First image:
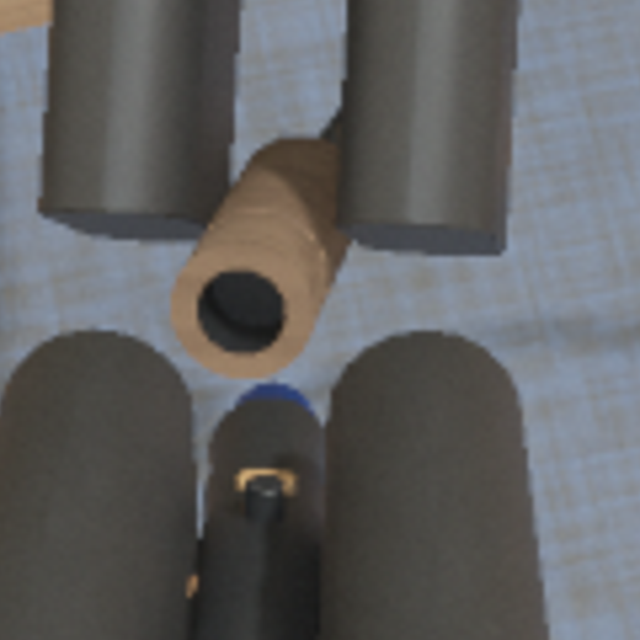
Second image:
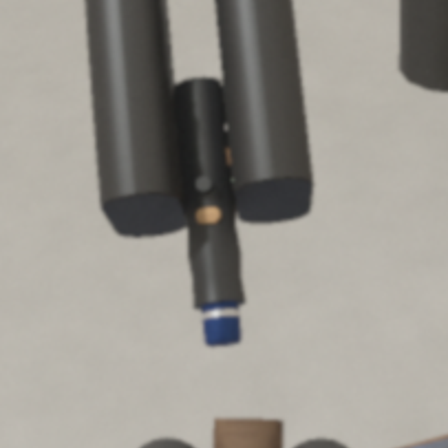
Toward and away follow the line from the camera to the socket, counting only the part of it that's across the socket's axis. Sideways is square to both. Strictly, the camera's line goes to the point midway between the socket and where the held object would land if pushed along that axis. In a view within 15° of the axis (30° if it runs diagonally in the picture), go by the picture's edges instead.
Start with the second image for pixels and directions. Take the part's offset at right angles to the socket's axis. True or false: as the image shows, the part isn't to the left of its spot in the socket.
False

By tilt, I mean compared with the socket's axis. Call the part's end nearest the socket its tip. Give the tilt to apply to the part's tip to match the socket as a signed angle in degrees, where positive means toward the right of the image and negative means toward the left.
-8°

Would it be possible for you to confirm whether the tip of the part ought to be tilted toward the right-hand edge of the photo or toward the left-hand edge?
It ought to be tilted toward the left-hand edge.

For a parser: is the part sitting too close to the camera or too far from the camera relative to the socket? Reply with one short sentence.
It is too far from the camera.

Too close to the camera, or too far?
Too far.

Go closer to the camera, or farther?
Closer.
